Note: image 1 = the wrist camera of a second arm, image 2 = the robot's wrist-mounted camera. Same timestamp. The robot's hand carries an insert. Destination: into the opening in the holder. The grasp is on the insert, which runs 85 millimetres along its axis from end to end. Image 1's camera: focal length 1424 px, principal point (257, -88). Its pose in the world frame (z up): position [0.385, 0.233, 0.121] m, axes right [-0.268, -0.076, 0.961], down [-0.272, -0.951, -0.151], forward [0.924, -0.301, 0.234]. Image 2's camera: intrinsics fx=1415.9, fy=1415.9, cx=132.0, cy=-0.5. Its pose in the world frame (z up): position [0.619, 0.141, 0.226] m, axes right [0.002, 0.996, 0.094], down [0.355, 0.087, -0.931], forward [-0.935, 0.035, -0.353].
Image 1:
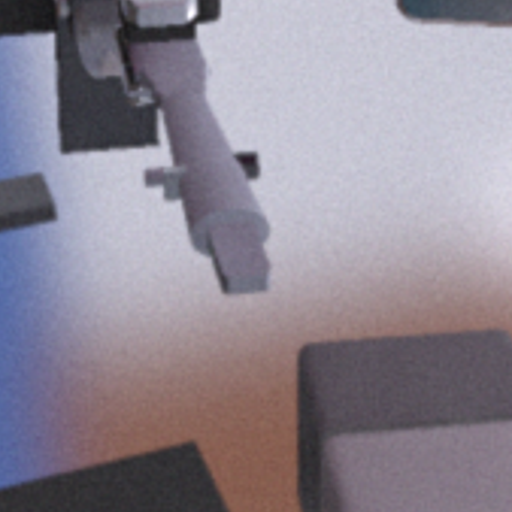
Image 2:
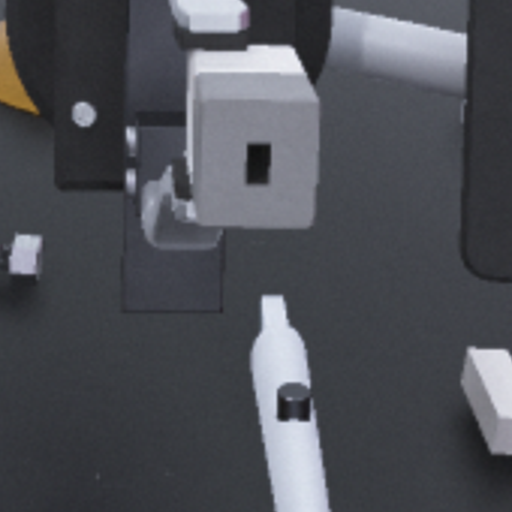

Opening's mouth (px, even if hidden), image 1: (402, 412)
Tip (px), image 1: (248, 284)
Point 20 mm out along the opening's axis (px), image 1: (352, 272)
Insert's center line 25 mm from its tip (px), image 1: (205, 164)
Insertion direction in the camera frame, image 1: [0.12, 0.29, -0.95]
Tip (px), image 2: (270, 312)
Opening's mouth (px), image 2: (258, 164)
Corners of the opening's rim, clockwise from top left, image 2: (246, 143), (271, 143), (269, 184), (245, 184)
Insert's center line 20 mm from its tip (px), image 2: (288, 420)
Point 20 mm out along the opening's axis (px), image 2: (278, 227)
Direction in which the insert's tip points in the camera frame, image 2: [0.01, -0.28, 0.96]
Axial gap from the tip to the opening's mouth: 20 mm
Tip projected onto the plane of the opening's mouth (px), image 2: (252, 240)
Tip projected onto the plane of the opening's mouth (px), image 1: (279, 426)
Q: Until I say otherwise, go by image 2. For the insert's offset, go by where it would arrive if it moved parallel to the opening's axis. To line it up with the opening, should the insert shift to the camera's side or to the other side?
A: the camera's side
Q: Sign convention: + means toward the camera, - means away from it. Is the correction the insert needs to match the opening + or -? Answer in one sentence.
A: The correction is +.
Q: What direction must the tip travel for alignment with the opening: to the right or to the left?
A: Right
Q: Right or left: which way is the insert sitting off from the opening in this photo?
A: left
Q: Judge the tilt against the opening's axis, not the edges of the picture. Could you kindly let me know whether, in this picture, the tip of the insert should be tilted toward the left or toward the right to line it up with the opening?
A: The tip should be tilted toward the left.
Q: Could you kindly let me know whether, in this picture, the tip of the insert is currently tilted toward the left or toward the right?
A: The tip is tilted toward the right.
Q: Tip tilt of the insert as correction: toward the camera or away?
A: As correction, the tip should be tilted 3° away from the camera.
